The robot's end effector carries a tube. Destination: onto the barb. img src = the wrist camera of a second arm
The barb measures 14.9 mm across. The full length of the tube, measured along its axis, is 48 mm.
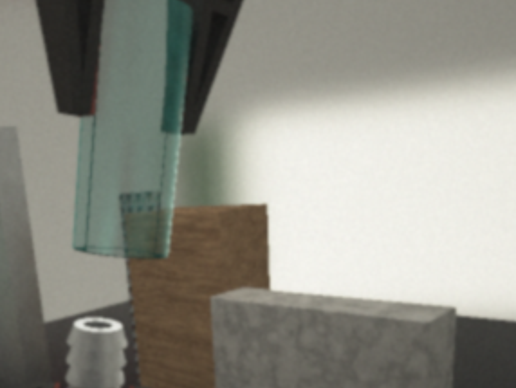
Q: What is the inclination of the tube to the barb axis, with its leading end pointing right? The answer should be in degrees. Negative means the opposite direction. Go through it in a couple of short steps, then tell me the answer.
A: Leading end at (120, 252)
30 mm back along its center line: (132, 104)
If it were straight, that would be at (129, 103)
The difference has a component of 3.1 px right
At about 4.95 px/mm, that's 3.1 / 4.95 = 0.6 mm
Its tail end leans asin(0.6 / 30) = 1° that way, so its leading end points left
Final answer: -1
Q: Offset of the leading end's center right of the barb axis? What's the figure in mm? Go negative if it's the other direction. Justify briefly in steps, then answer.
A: Leading end at (120, 252), barb at (98, 324)
Gap along the axis ≈ 19.6 mm
Pushed straight on, it lands at (114, 338)
Its miss has a component of 17.4 px right
Scale that way ≈ 4.26 px/mm
Offset = 17.4 / 4.26 = 4.1 mm
Final answer: +4.1
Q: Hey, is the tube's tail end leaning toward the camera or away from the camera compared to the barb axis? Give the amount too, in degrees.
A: Away, 3°
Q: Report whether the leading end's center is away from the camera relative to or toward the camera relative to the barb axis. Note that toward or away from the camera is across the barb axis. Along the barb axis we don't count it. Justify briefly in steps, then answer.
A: Leading end at (120, 252), barb at (98, 324)
Gap along the axis ≈ 19.6 mm
Pushed straight on, it lands at (114, 338)
Its miss has a component of 13.1 px toward the camera
Scale that way ≈ 1.19 px/mm
Offset = 13.1 / 1.19 = 11.0 mm
Final answer: Toward
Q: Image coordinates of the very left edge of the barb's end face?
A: (74, 323)
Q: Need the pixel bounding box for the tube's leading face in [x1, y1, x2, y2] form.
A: [72, 246, 167, 259]
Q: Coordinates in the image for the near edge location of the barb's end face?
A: (97, 331)
